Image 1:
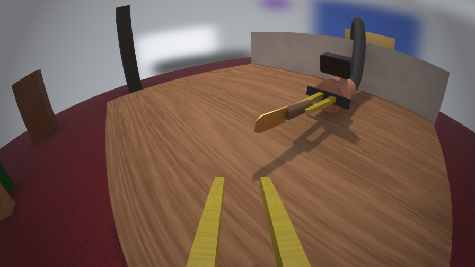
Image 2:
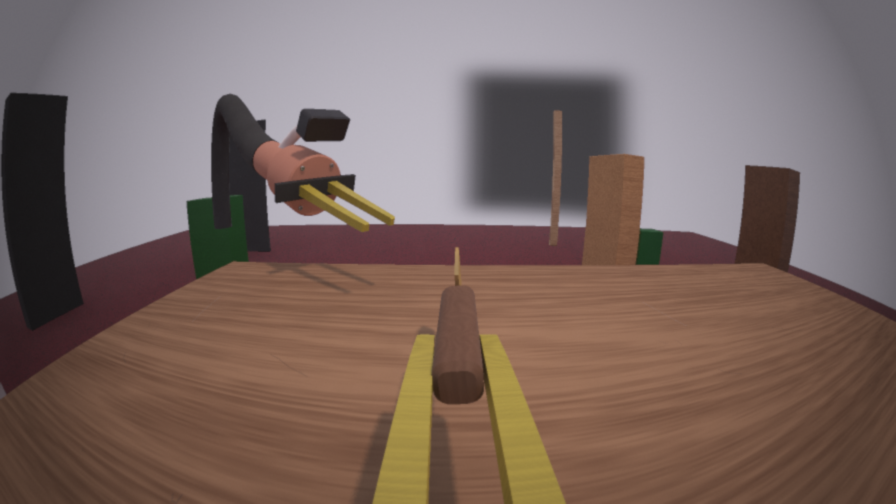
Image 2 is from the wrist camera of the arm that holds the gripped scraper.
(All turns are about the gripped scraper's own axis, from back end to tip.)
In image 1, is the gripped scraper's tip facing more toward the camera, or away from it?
Toward
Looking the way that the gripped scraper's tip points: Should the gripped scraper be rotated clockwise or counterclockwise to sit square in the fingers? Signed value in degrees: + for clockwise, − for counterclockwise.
6
